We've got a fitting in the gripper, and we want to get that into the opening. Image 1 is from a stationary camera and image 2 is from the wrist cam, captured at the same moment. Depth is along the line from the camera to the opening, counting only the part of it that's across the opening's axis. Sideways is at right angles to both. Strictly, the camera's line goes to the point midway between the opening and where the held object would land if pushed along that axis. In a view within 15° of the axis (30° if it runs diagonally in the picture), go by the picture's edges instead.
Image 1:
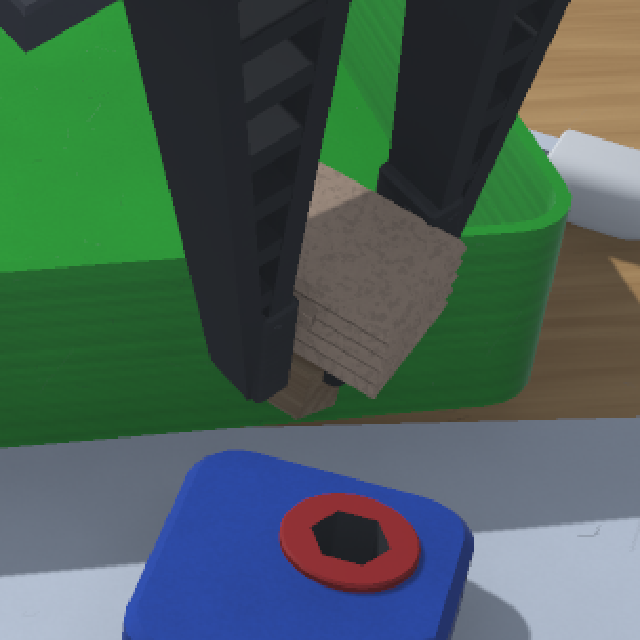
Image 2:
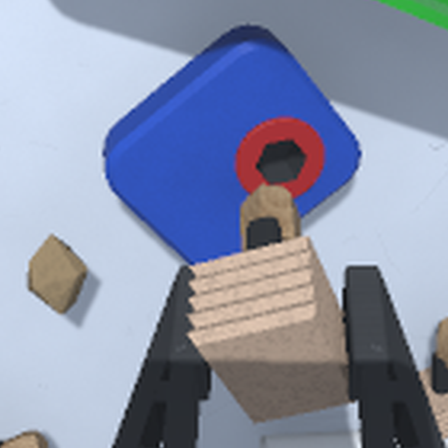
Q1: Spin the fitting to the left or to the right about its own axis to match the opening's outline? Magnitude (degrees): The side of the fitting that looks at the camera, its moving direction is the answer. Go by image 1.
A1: Right, 16°
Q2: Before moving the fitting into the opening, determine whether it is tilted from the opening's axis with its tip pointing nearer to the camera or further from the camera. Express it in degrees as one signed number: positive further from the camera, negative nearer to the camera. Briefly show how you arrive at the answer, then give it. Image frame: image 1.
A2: If it were straight, the fitting would be seen about 52° from end-on
It's seen about 33° from end-on
Its rear end leans 52 - 33 = 19° nearer to the camera, so its tip points further from the camera
So: 19
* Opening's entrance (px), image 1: (350, 537)
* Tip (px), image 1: (297, 394)
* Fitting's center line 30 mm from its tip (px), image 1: (330, 273)
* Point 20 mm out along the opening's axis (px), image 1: (369, 434)
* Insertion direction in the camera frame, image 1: [-0.01, 0.80, 0.60]
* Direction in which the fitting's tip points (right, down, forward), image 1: [0.02, 0.57, 0.82]
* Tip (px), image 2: (269, 199)
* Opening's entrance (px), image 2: (281, 162)
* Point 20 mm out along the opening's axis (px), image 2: (306, 205)
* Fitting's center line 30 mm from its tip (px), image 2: (278, 331)
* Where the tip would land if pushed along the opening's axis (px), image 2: (240, 140)
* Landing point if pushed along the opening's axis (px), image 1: (274, 534)
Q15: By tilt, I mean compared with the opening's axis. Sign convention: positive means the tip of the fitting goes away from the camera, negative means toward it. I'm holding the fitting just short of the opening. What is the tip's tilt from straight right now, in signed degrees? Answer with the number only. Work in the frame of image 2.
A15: -9
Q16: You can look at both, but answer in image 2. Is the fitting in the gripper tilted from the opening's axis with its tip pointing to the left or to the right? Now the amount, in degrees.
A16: Right, 16°
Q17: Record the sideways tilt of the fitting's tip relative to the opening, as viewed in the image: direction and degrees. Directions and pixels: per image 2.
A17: Right, 16°
